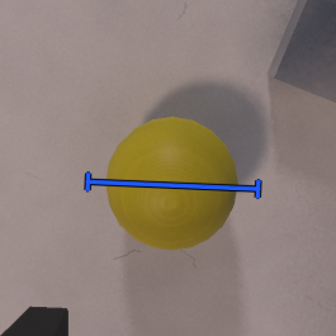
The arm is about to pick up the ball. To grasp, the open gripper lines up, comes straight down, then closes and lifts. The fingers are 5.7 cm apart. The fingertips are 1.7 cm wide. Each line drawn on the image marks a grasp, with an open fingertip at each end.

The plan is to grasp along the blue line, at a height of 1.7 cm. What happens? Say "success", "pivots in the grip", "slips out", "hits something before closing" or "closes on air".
success
